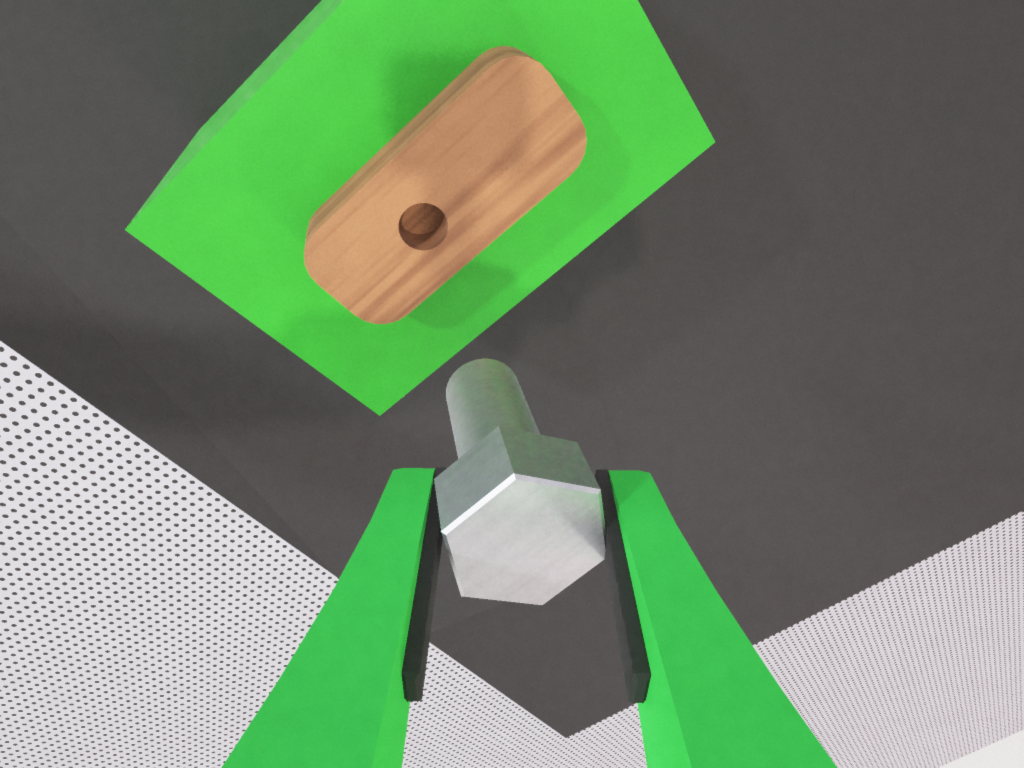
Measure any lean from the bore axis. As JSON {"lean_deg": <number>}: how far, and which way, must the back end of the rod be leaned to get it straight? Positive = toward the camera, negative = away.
{"lean_deg": -7}

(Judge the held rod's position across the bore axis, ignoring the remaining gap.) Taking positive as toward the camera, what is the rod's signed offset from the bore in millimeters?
-1.1 mm

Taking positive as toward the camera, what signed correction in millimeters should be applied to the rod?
+1.1 mm

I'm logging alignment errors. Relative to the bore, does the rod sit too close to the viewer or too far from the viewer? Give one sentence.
It sits too far from the viewer.

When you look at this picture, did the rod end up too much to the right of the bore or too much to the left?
right

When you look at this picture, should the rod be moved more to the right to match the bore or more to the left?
left

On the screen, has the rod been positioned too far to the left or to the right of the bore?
It has been positioned too far to the right.
